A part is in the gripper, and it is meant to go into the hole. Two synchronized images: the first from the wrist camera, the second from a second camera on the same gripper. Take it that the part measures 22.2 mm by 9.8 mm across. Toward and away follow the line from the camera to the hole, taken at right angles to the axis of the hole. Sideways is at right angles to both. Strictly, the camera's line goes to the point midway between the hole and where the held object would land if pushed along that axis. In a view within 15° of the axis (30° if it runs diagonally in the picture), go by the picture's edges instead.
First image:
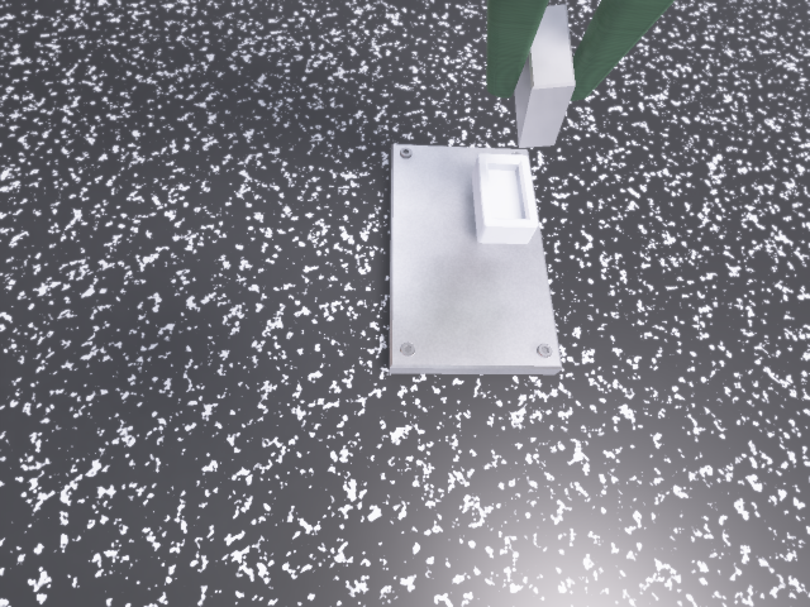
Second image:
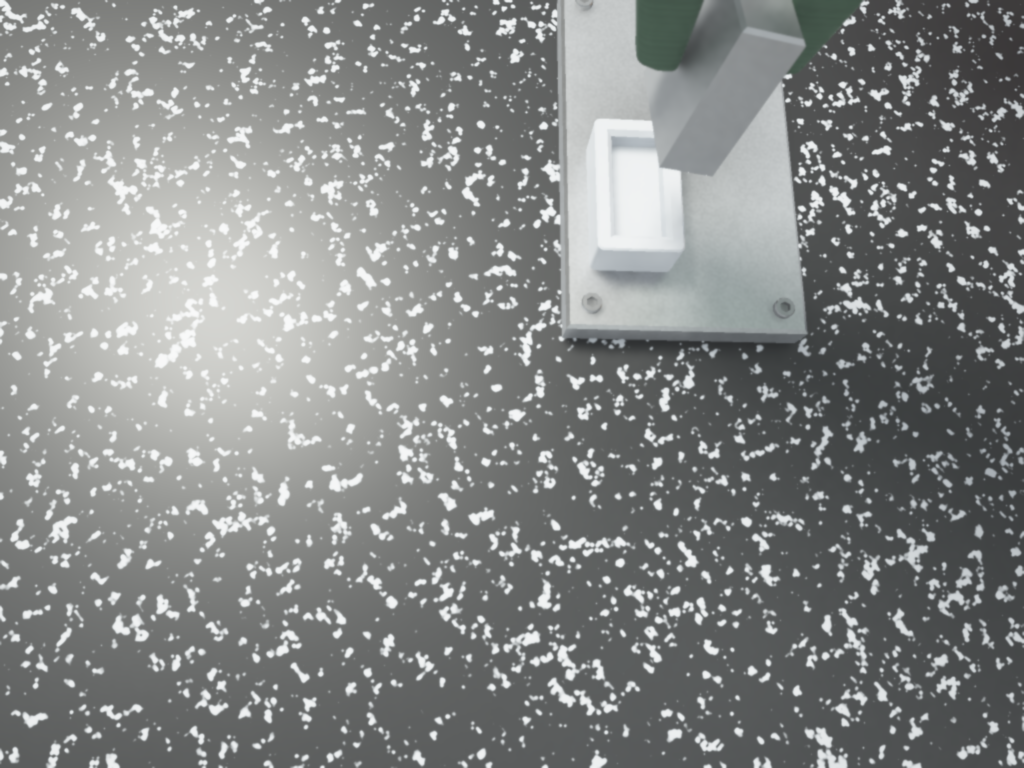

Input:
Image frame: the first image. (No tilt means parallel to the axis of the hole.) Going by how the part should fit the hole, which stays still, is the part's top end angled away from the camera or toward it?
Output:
The top end is angled 16 degrees toward the camera.
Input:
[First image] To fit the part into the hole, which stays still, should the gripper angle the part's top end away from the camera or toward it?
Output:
Angle the top end 16 degrees away from the camera.
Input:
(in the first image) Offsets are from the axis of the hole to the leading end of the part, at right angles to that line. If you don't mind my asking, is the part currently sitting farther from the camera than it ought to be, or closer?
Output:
farther
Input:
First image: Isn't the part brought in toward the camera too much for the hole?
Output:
No
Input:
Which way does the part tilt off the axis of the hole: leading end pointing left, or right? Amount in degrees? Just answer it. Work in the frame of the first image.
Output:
Right, 5°
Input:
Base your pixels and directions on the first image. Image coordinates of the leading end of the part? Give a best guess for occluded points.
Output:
(533, 113)
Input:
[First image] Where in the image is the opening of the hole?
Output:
(507, 188)
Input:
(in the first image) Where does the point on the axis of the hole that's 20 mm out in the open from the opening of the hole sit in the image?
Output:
(524, 147)
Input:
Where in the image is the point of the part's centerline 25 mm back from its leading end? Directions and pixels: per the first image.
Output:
(547, 52)
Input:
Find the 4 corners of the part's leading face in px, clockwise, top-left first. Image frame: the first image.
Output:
(515, 83), (545, 80), (551, 144), (520, 147)
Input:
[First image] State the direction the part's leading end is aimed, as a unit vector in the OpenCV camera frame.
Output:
[0.12, 0.22, 0.97]
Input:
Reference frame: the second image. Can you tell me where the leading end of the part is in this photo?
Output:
(675, 125)
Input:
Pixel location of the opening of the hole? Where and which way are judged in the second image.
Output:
(639, 183)
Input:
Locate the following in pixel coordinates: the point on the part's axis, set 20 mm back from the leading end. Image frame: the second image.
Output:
(734, 28)
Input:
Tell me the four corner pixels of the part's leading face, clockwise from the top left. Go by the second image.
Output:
(645, 78), (689, 87), (707, 175), (660, 167)
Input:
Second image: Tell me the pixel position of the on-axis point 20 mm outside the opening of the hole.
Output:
(664, 129)
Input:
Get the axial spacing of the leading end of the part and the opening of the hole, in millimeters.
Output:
29 mm
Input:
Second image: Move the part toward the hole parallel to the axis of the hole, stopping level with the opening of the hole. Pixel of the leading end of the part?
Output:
(637, 204)
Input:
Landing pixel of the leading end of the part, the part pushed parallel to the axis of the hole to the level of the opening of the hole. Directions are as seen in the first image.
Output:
(507, 177)
